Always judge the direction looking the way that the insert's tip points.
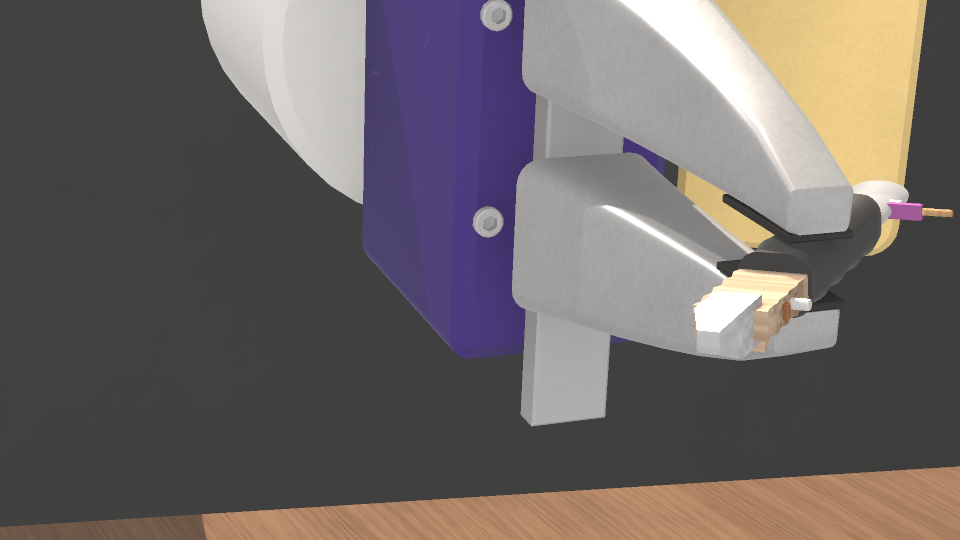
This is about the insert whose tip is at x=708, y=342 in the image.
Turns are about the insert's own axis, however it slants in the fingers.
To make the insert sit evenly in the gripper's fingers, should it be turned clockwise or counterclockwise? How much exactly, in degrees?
7 degrees counterclockwise
